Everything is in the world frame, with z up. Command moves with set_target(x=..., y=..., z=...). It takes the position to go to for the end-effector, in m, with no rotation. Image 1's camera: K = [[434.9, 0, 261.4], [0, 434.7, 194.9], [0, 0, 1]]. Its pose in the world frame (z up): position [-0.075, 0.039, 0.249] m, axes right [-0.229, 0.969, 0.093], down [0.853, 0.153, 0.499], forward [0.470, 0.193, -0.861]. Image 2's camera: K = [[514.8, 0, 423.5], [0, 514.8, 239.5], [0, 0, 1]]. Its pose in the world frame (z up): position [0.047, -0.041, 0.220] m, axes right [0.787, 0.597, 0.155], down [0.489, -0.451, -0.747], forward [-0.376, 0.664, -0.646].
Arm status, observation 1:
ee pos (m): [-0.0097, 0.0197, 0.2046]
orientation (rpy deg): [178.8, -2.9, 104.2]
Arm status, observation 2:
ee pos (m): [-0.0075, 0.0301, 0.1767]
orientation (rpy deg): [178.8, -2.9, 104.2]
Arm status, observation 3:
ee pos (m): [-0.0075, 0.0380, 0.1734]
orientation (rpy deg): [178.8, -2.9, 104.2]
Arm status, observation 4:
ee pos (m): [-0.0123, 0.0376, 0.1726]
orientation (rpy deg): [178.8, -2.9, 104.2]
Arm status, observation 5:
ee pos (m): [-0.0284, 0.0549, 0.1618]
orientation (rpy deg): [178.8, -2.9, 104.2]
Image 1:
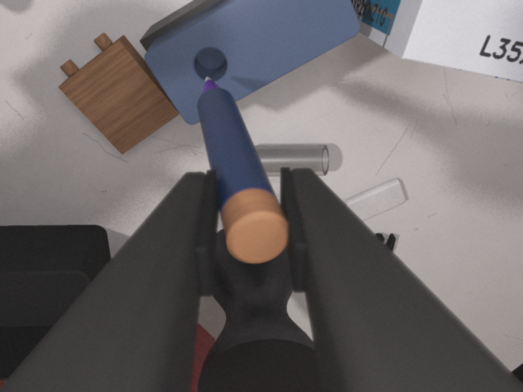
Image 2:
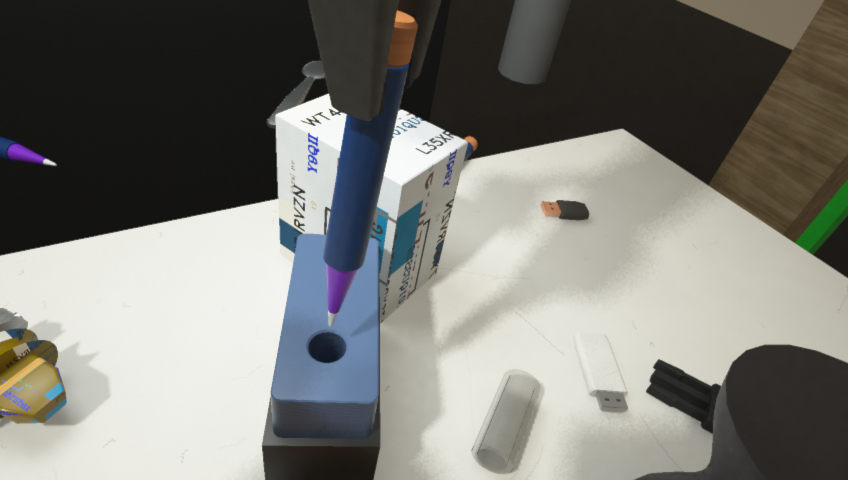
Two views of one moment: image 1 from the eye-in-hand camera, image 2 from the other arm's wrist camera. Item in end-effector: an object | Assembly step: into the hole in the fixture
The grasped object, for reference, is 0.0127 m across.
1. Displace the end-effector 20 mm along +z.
set_target(x=-0.0284, y=0.0549, z=0.1818)

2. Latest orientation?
[178.8, -2.9, 104.2]

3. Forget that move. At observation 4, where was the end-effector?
[-0.0123, 0.0376, 0.1726]
